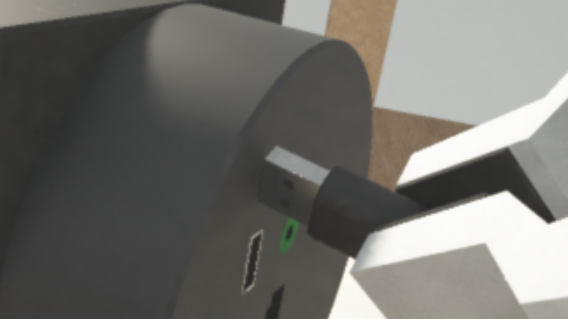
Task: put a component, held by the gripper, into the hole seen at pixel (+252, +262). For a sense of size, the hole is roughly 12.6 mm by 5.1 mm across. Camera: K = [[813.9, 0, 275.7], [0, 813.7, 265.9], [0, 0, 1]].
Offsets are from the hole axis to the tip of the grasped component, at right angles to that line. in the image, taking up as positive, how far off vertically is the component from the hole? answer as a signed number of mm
+17.5 mm

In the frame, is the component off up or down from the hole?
up

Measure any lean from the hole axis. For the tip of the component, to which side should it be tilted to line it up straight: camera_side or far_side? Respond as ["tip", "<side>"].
["tip", "far_side"]

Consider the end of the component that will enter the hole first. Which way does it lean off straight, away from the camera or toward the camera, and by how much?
Toward the camera, 5°

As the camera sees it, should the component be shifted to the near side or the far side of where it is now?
the far side

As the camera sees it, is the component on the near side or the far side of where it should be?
the near side

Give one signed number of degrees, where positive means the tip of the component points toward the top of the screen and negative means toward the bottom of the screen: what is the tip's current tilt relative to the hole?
8

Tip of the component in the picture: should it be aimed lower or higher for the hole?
lower
